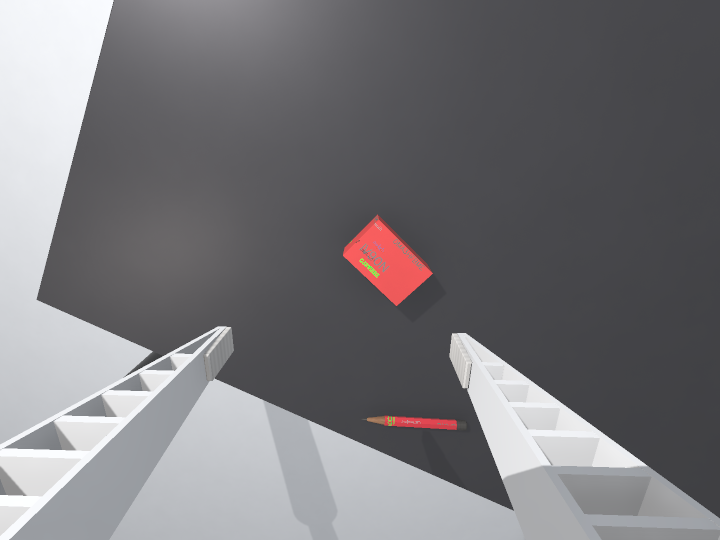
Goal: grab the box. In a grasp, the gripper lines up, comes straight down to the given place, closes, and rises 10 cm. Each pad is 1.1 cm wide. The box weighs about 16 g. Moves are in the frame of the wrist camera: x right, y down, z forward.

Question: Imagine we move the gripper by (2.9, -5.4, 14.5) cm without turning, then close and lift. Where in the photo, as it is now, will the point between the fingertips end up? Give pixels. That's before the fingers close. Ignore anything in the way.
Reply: (386, 238)

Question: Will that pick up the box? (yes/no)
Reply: no

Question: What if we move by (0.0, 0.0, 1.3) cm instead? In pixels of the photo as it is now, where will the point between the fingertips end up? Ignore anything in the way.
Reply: (343, 335)

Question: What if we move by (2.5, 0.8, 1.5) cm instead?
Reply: (399, 352)

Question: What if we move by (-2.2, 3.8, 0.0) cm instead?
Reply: (285, 438)

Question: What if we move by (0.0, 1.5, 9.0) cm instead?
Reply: (348, 335)
